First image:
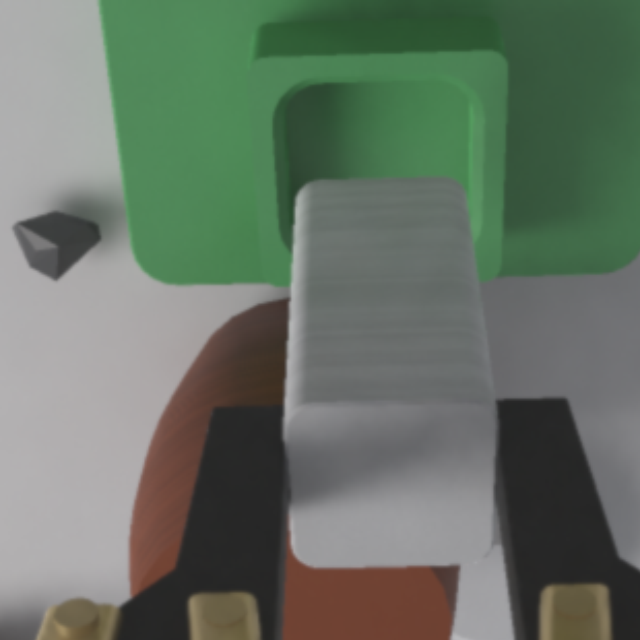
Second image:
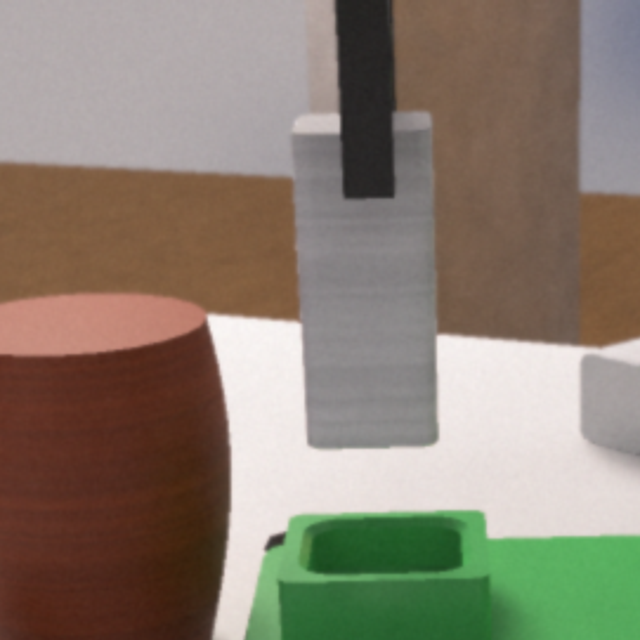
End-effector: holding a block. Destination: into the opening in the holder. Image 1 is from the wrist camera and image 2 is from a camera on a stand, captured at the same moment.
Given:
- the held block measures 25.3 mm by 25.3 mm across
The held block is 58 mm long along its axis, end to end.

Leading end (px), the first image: (382, 253)
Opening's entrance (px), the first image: (379, 175)
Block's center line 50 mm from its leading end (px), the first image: (390, 447)
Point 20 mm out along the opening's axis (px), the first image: (381, 233)
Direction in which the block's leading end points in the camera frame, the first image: [0.00, -0.61, 0.79]
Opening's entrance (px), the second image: (385, 544)
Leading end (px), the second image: (374, 430)
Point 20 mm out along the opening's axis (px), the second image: (382, 448)
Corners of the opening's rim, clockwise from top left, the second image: (313, 521), (460, 517), (463, 568), (304, 572)
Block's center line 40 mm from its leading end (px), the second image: (366, 223)
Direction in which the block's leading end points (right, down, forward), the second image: [0.03, 0.92, 0.40]
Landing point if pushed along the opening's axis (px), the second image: (378, 544)
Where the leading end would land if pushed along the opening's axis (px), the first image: (379, 183)

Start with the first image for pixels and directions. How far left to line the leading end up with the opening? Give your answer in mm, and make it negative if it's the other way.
+0.1
